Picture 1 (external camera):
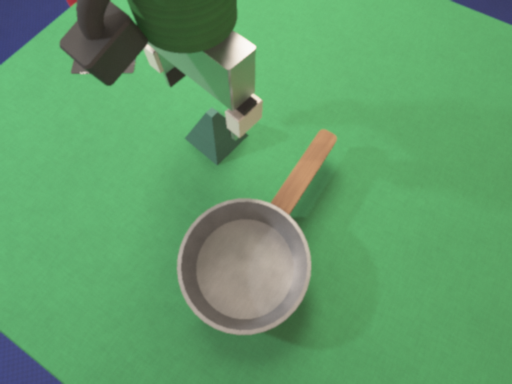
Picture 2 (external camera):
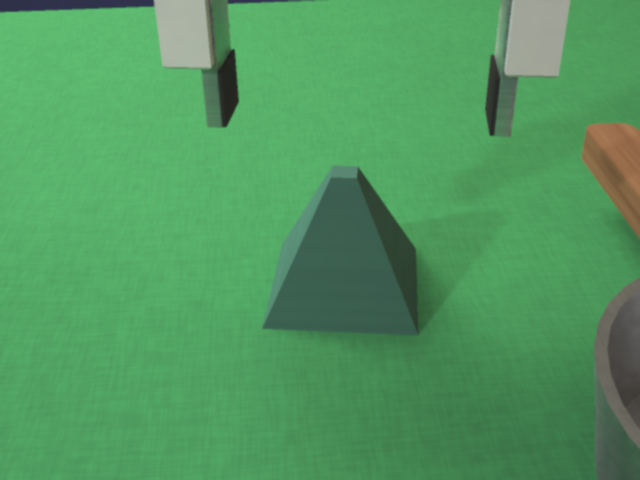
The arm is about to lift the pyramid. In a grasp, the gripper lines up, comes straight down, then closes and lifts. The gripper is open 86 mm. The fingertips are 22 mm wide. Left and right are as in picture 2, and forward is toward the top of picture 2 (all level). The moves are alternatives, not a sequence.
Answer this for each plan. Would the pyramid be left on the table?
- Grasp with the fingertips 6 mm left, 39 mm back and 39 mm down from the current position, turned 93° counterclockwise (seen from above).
Yes.
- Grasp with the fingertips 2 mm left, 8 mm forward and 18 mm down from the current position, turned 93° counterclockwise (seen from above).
Yes.
